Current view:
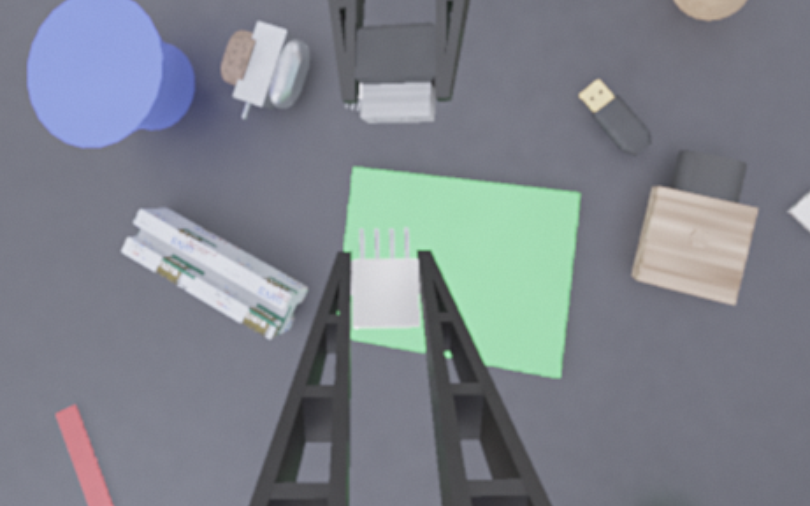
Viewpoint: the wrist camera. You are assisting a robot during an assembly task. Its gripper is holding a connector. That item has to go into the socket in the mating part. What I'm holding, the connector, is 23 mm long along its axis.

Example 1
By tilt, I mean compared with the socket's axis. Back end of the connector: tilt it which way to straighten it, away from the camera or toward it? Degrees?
Away from the camera, 4.4°
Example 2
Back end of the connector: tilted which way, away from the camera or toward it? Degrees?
Toward the camera, 4.4°
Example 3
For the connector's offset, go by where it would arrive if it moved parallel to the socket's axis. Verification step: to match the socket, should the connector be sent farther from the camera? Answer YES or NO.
YES
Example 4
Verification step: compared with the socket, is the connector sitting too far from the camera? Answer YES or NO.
NO
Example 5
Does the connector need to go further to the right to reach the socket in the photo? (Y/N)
Y
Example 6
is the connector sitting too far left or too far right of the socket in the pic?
too far left
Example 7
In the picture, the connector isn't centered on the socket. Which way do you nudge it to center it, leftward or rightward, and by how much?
Rightward, 2.7 mm
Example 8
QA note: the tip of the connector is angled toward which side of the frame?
Left
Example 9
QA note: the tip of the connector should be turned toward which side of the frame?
Right
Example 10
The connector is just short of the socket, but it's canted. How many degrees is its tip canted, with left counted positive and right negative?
+2.8°
